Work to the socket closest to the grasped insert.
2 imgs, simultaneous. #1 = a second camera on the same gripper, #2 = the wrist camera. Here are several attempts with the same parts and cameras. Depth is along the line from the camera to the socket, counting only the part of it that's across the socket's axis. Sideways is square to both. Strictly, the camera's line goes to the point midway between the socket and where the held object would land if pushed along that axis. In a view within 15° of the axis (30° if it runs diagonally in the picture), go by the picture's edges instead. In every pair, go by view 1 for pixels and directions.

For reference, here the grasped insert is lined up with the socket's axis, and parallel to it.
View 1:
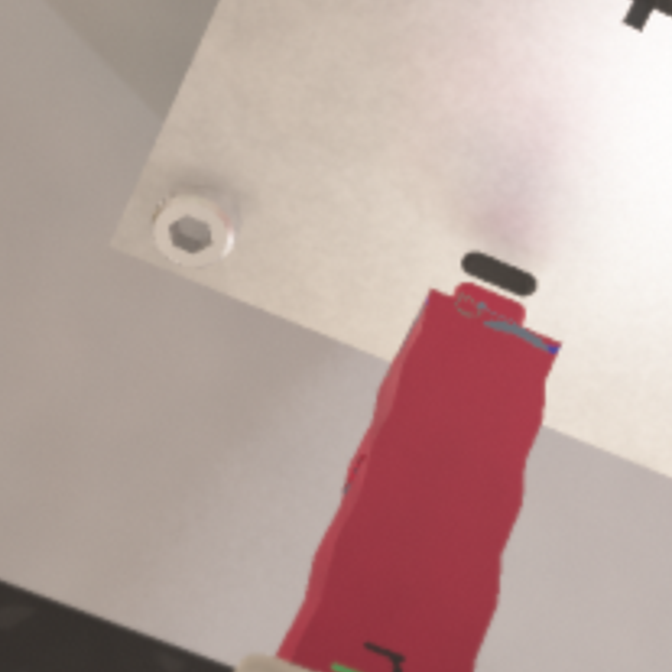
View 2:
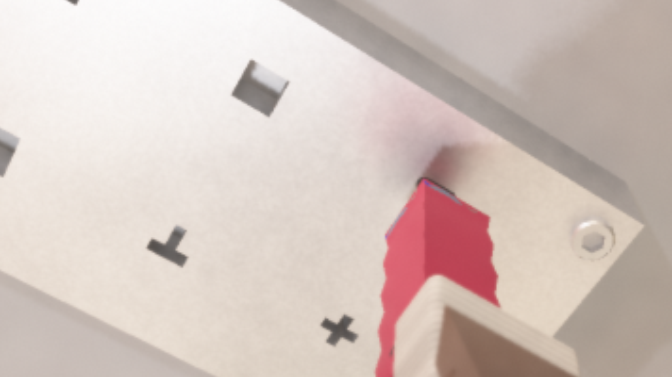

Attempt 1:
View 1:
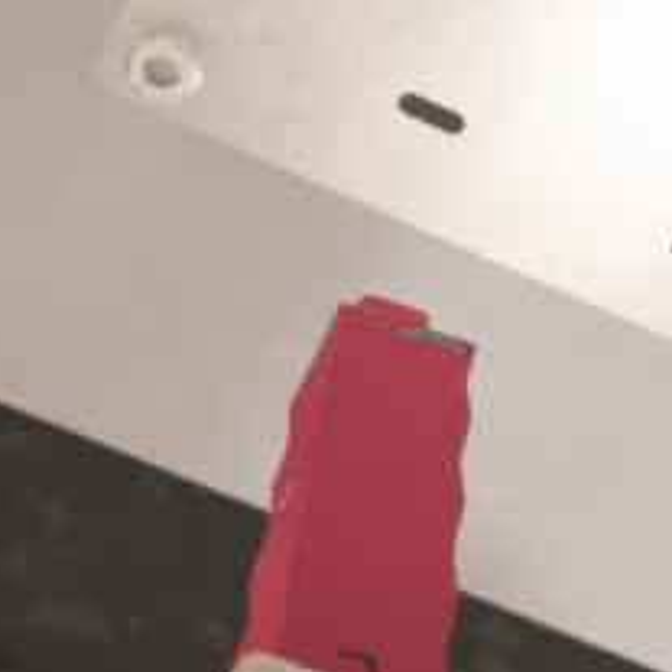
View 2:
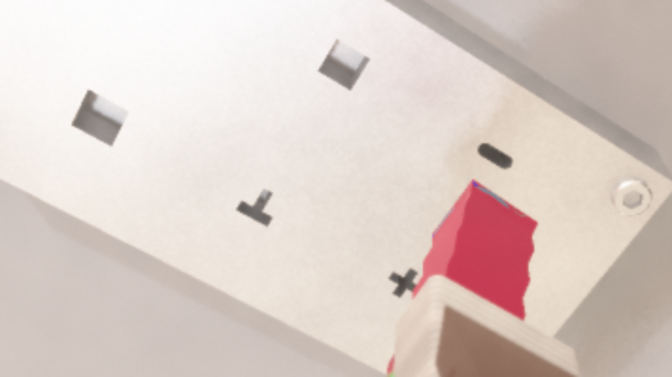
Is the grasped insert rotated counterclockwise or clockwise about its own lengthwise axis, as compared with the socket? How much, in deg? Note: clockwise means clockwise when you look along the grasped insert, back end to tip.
0°

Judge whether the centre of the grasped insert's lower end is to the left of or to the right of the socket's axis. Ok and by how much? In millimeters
right, 4.0 mm

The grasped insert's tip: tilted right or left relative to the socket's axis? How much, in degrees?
left, 9°

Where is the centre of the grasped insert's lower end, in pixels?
(392, 312)

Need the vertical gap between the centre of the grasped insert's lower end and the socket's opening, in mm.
25.1 mm

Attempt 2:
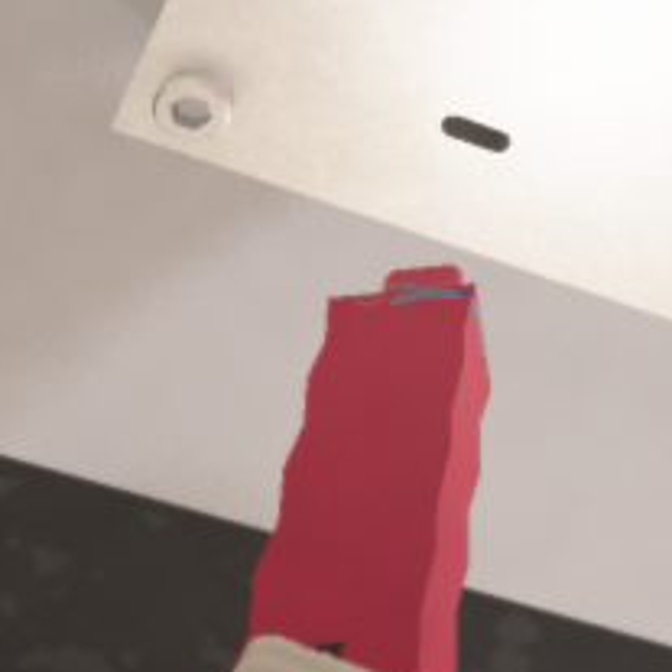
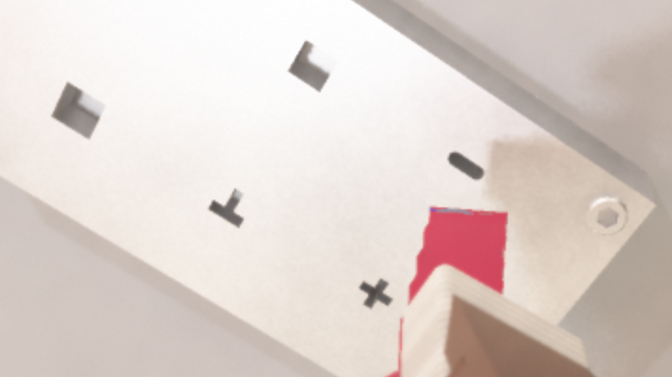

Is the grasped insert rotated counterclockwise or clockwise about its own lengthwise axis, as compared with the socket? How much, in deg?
counterclockwise, 30°

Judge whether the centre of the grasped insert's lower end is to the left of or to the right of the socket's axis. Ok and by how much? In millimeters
left, 2.1 mm

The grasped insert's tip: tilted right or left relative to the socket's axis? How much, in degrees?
0°

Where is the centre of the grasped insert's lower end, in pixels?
(424, 276)

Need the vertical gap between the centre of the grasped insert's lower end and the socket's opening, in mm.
20.6 mm
